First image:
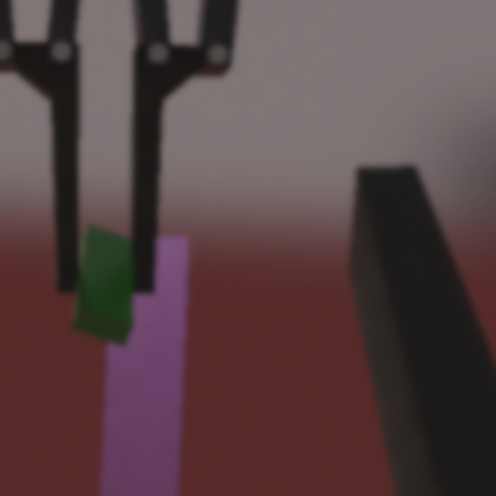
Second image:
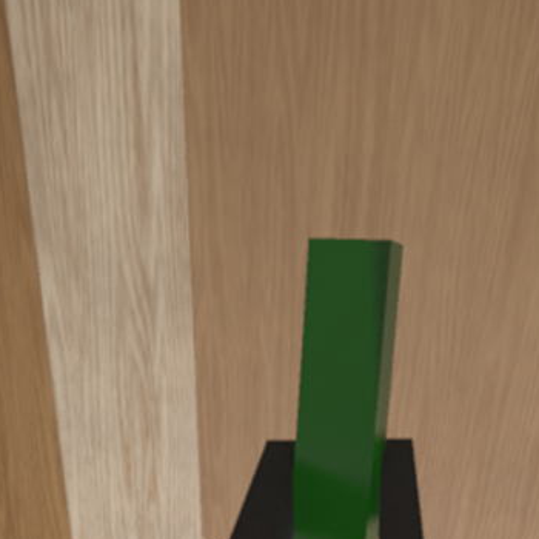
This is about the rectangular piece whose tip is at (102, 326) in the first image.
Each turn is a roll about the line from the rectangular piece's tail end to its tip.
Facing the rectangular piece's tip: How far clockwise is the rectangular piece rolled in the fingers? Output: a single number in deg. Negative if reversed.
16

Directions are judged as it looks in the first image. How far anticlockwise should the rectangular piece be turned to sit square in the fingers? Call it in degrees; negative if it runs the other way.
16

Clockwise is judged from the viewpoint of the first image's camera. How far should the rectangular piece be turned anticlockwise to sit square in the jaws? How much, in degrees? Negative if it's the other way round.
16

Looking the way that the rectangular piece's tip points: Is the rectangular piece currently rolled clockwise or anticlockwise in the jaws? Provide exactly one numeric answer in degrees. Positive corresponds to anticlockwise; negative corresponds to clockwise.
16
